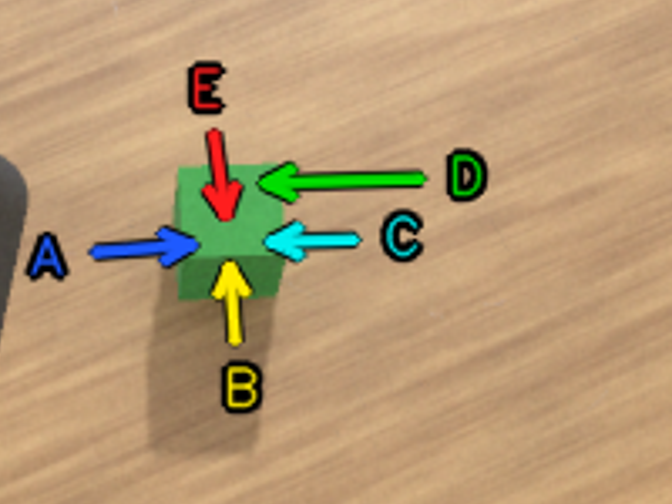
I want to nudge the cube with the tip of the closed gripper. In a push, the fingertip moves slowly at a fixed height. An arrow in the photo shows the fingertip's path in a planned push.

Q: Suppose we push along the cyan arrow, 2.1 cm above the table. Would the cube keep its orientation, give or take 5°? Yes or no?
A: No
